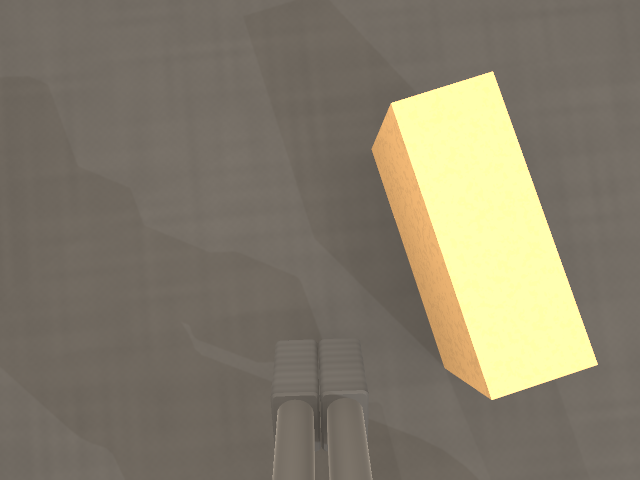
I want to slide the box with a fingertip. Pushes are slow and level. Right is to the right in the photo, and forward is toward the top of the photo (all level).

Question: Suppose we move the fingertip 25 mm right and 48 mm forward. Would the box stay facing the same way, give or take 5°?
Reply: No

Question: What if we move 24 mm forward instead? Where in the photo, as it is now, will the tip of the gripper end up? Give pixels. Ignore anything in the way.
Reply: [318, 271]

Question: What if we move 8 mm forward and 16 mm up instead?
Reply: [319, 342]
